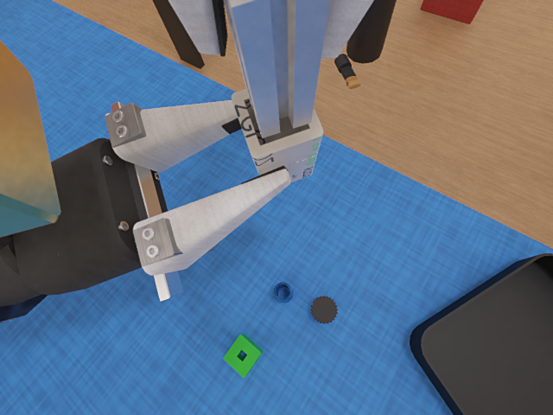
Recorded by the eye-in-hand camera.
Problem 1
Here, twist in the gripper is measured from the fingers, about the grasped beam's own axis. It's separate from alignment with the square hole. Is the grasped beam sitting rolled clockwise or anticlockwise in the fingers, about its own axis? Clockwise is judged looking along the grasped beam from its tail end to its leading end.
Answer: Anticlockwise
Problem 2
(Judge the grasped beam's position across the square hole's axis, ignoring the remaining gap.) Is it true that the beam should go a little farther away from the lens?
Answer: No
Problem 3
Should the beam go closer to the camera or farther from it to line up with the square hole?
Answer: Closer
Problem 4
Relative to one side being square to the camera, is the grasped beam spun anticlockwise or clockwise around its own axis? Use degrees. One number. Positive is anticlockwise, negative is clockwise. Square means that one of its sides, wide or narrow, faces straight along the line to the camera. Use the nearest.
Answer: 14
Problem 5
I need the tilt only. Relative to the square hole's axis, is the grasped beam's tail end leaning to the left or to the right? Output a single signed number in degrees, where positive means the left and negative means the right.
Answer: 0
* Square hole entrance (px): (276, 114)
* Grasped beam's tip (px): (278, 108)
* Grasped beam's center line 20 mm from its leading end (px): (276, 74)
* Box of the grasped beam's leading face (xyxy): [247, 79, 311, 138]
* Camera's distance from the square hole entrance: 11.5 cm
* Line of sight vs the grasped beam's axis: 31°
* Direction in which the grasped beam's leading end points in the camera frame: [0.05, 0.18, 0.98]
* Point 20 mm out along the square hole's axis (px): (273, 83)
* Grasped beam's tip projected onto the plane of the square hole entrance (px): (279, 111)
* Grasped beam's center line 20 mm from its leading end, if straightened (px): (276, 75)
